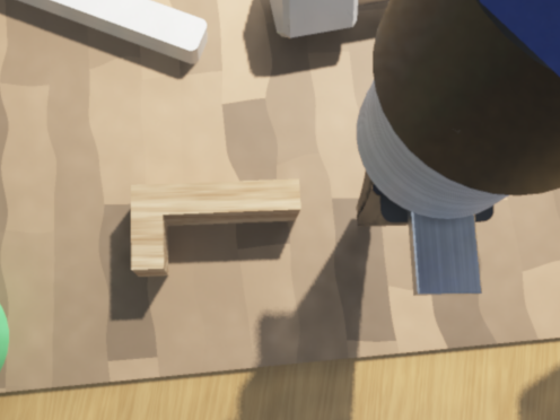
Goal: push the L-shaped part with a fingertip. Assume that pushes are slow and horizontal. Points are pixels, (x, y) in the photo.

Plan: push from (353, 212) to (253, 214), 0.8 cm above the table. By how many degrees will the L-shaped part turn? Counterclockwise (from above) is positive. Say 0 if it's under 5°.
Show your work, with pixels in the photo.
In the photo, it goes mostly left.
The center of mass is at (200, 213).
The push's line passes through the center of mass.
Pushing left, through the center of mass, slides it with almost no turn.
Answer: 0
